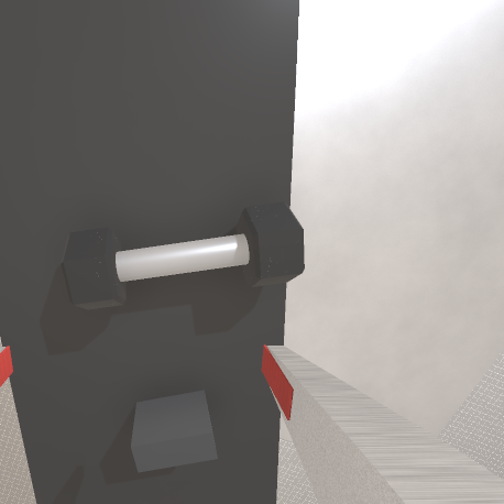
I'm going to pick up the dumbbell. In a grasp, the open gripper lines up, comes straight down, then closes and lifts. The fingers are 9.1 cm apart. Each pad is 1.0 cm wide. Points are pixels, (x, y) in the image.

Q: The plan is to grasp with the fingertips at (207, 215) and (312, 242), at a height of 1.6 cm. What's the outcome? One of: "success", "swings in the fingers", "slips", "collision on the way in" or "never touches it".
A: swings in the fingers
